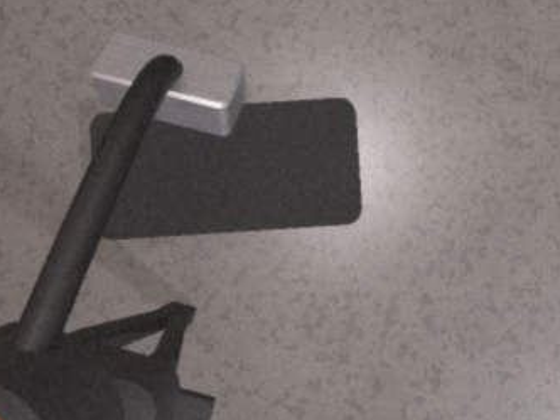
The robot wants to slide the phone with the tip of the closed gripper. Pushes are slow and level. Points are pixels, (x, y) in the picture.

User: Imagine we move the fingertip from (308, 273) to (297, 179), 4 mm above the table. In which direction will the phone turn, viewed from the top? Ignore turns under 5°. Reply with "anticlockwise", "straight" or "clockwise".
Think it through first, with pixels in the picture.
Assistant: In the picture, it goes mostly up.
The center of mass is at (227, 168).
The push's line passes right of the center of mass.
Pushing up, right of the center of mass, turns it counterclockwise.
Answer: anticlockwise
